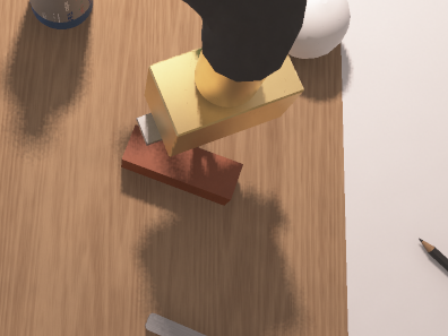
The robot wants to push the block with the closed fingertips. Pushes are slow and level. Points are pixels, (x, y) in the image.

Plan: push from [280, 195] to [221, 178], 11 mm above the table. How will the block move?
It slides along with almost no turn.
